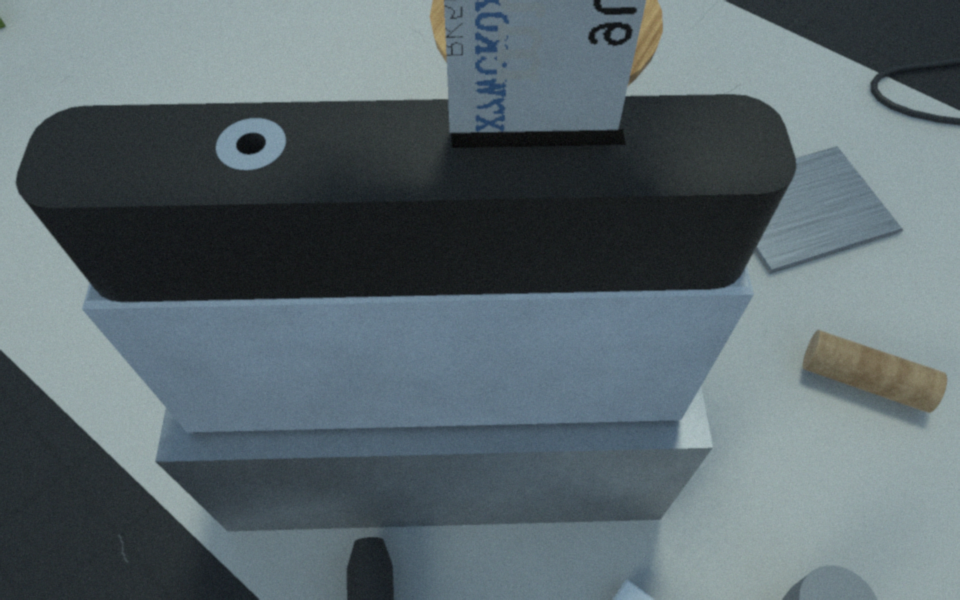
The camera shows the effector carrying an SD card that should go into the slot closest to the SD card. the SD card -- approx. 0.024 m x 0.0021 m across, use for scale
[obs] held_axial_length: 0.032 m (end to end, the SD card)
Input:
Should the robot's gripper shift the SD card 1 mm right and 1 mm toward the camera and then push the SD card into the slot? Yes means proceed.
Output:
Yes. It's already straight, so go ahead.
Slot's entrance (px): (538, 138)
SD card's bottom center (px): (533, 126)
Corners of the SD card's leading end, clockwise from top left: (449, 122), (616, 119), (617, 130), (449, 133)
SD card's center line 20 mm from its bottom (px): (543, 9)
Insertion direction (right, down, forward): [0.00, 0.52, 0.85]
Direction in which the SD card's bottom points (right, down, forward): [0.00, 0.52, 0.85]
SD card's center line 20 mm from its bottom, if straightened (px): (543, 9)
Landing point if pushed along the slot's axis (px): (532, 133)
